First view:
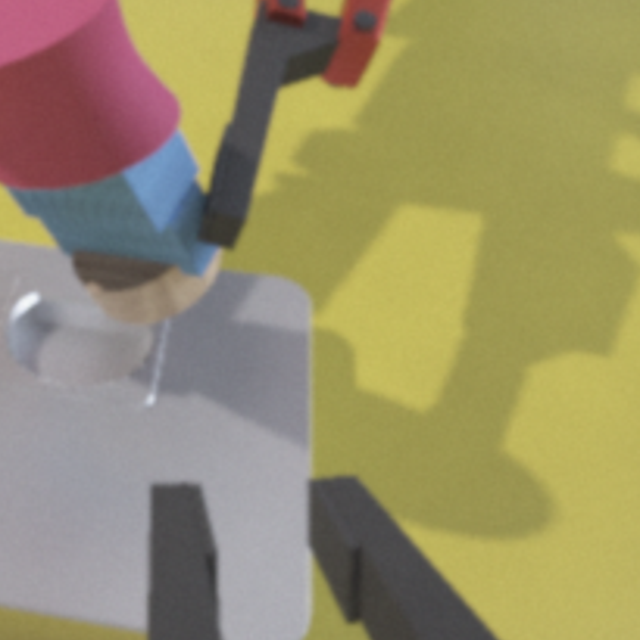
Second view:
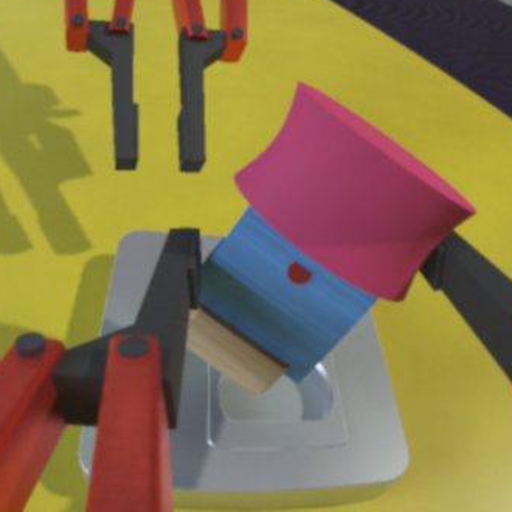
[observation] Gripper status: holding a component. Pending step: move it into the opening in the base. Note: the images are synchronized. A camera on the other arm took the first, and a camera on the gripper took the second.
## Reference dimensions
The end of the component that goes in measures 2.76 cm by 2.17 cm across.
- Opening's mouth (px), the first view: [80, 331]
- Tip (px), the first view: [158, 271]
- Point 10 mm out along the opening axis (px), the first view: [81, 297]
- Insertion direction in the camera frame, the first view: [-0.03, 0.74, 0.67]
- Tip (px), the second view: [225, 352]
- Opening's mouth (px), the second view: [274, 389]
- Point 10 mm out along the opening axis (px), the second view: [281, 370]
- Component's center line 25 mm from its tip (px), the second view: [286, 281]
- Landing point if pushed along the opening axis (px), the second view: [217, 391]
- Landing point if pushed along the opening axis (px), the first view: [152, 338]
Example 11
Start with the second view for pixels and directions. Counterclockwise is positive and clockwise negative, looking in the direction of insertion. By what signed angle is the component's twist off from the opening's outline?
-24°
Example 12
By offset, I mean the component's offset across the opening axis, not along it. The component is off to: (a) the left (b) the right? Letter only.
a
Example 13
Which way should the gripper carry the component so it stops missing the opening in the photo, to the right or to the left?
It should carry it to the right.
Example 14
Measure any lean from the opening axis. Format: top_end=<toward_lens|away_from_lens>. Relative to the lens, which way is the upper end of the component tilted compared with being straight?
top_end=away_from_lens
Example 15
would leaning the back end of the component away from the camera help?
no
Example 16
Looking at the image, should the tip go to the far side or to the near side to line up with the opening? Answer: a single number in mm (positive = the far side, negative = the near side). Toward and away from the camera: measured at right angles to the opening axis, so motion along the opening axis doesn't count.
5
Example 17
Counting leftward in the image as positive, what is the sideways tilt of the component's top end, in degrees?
-23°
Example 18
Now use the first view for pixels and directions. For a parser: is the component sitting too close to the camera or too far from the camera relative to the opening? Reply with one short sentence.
It is too close to the camera.
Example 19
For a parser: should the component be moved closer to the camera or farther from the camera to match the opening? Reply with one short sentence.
It should be moved farther from the camera.
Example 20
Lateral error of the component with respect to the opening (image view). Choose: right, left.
Right
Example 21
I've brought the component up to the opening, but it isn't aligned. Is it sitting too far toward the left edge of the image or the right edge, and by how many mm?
The right edge, 16 mm
